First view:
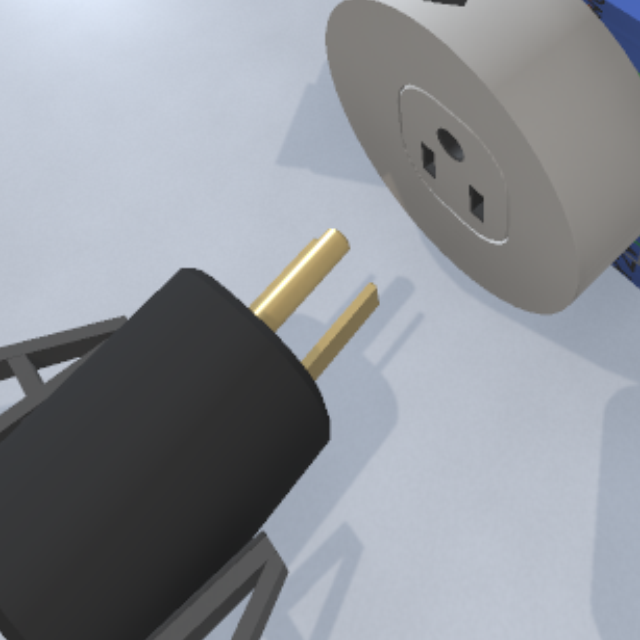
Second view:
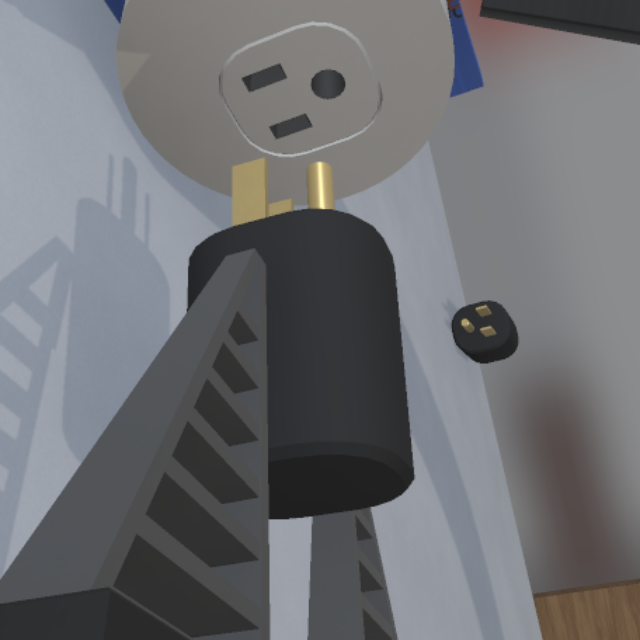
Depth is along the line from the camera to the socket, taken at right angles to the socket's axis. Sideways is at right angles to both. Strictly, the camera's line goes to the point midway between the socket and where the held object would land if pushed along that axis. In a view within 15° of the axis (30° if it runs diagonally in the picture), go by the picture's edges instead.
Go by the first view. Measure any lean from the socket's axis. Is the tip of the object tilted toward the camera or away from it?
away
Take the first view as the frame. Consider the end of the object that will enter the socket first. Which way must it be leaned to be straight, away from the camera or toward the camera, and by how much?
Toward the camera, 3°
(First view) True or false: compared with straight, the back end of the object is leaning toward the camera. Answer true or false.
true
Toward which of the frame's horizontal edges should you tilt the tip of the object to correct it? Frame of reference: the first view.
Toward the bottom edge
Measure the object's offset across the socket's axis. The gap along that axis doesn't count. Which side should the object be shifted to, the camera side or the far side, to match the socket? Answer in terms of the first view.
The camera side, 2.0 mm.
